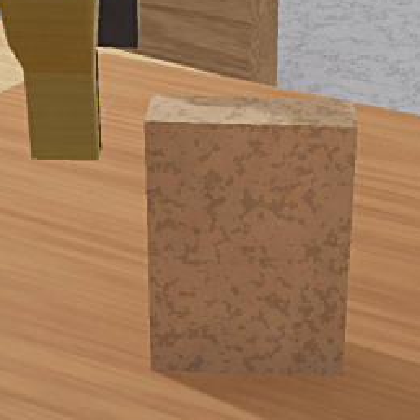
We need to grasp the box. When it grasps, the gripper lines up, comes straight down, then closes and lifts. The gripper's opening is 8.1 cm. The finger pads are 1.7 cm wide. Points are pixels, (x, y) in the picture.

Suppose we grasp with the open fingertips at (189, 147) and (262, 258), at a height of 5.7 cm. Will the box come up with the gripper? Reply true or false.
true
